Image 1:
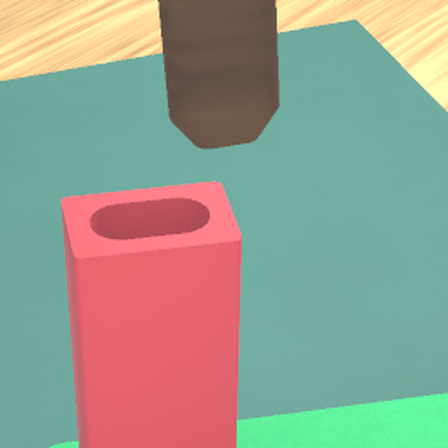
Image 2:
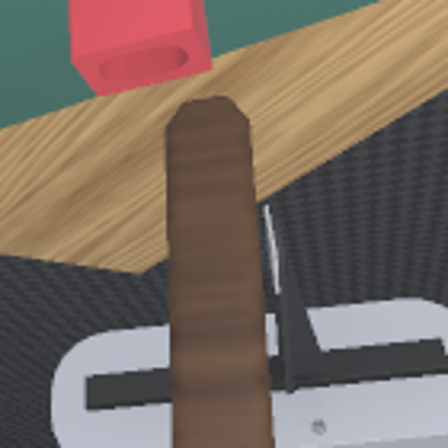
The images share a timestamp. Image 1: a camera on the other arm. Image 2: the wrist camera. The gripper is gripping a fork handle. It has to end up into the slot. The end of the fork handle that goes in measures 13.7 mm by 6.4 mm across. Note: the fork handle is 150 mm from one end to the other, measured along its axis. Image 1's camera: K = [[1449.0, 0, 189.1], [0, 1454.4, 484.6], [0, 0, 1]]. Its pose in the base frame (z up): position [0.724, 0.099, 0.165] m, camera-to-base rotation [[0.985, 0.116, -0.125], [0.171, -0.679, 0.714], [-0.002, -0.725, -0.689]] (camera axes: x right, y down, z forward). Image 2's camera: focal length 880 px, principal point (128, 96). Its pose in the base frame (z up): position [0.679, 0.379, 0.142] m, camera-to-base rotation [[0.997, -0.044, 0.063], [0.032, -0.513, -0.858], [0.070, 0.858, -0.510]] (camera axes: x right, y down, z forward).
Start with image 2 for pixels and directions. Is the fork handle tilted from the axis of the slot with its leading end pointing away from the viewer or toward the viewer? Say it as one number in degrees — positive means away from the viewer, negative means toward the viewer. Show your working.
If it were straight, the fork handle would be seen about 60° from end-on
It's seen about 61° from end-on
Its rear end leans 61 - 60 = 1° away from the viewer, so its leading end points toward the viewer
Final answer: -1
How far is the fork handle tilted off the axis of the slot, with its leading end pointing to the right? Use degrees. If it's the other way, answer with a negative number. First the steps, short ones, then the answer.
Leading end at (206, 103)
30 mm back along its center line: (215, 286)
If it were straight, that would be at (230, 284)
The difference has a component of 15.1 px to the left
At about 7.0 px/mm, that's 15.1 / 7.0 = 2.2 mm
Its rear end leans asin(2.2 / 30) = 4° that way, so its leading end points to the right
Final answer: 4
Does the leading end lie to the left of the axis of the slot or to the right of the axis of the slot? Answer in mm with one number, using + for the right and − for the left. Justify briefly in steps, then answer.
Leading end at (206, 103), slot at (143, 64)
Gap along the axis ≈ 10.3 mm
Pushed straight in, it lands at (198, 50)
Its miss has a component of 57.0 px to the right
Scale that way ≈ 5.97 px/mm
Offset = 57.0 / 5.97 = 9.5 mm
Final answer: 9.5
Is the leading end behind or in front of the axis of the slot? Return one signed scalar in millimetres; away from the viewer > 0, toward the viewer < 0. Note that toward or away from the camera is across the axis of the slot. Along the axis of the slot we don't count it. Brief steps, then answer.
Image 2: leading end at (206, 103), slot at (143, 64)
Image 1: leading end at (226, 138), slot at (150, 218)
Let g be the gap along the axis, d the offset away from image 2's camera, and s the offset to the right in image 2
s ≈ 9.5 mm
In image 2 it looks 7.2 mm out along the axis: 0.84 g + 0.54 d - 0.02 s = 7.2
In image 1 it looks 9.5 mm out along the axis: 0.84 g - 0.55 d - 0.04 s = 9.5
Solving: g = 10.3 mm, d = -2.3 mm
Final answer: -2.3
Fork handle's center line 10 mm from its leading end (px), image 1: (221, 64)
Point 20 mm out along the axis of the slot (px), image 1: (146, 74)
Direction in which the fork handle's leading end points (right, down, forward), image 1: [0.07, 0.71, 0.70]
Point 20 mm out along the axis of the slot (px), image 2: (153, 171)
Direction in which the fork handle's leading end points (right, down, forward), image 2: [0.00, -0.87, 0.49]
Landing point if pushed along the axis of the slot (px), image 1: (225, 209)
